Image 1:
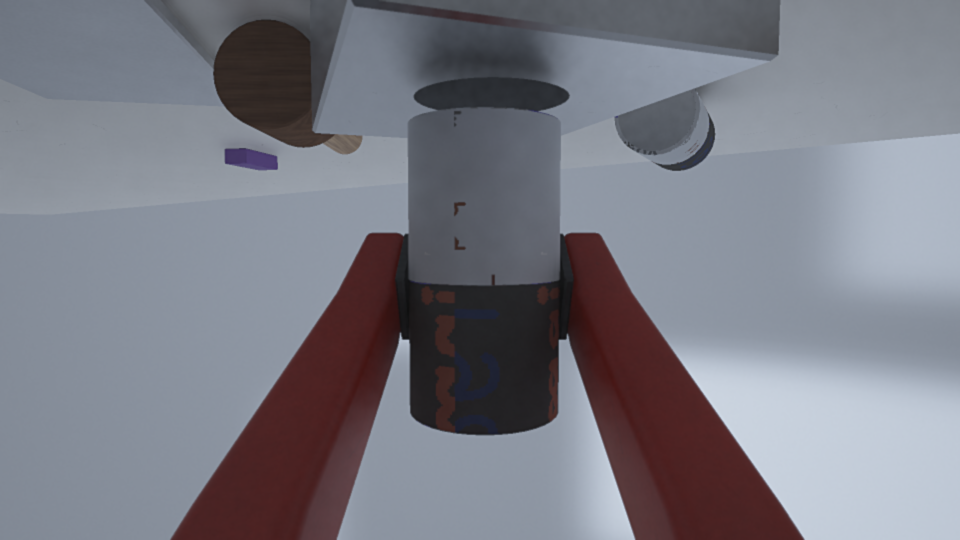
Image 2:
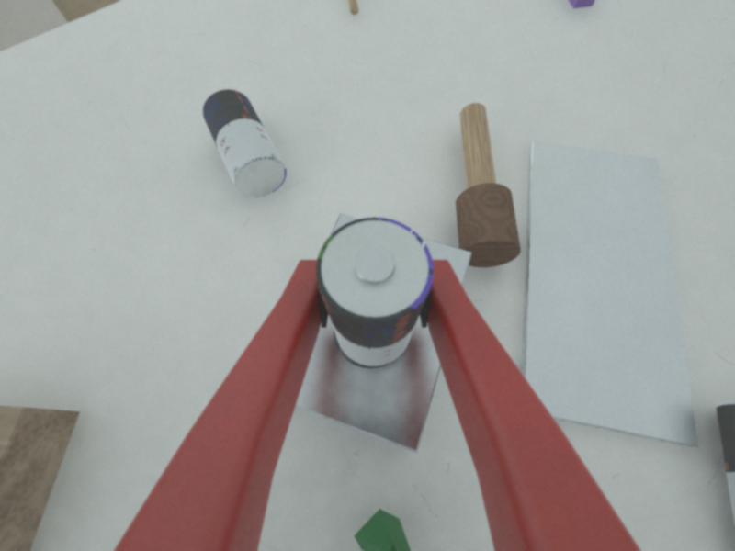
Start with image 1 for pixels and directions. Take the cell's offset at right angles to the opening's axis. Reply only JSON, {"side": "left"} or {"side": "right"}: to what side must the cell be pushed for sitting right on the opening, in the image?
{"side": "right"}
